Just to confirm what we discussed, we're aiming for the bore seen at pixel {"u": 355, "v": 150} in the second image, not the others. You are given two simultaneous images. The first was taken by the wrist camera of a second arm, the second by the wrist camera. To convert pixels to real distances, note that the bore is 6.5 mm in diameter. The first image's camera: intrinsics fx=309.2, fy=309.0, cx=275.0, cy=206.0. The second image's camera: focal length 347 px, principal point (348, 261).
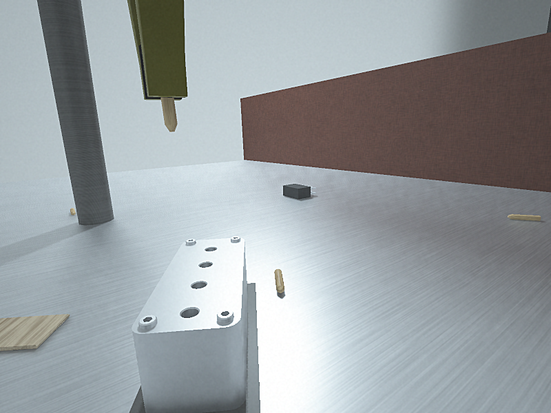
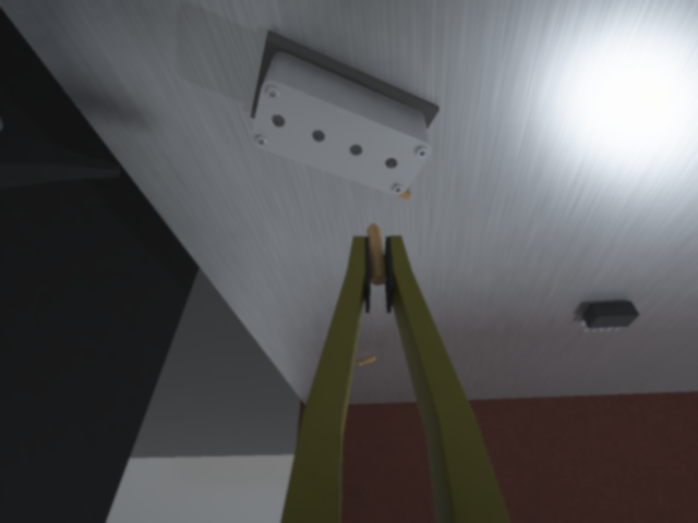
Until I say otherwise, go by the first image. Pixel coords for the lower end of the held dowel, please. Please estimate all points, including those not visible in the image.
(172, 131)
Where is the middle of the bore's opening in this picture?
(205, 264)
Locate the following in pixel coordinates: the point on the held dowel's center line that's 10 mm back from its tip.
(169, 109)
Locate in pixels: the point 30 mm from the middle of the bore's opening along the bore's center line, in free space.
(200, 207)
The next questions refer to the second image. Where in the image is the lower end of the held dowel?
(372, 225)
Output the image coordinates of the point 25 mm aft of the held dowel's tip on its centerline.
(377, 272)
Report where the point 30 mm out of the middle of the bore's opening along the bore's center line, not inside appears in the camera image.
(355, 184)
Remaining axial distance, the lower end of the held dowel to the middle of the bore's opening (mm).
66 mm
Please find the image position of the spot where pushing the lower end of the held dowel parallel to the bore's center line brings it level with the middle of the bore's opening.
(368, 136)
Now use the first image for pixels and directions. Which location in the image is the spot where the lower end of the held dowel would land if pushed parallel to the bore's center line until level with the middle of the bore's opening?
(186, 263)
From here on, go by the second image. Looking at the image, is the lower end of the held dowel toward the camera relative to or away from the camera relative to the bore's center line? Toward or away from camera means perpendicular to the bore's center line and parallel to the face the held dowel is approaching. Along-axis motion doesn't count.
toward
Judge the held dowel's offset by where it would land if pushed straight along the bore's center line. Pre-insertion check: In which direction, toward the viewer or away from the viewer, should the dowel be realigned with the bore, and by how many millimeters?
Away from the viewer, 8 mm
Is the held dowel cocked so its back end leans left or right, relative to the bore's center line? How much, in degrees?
right, 2°
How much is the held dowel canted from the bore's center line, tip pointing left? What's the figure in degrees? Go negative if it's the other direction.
2
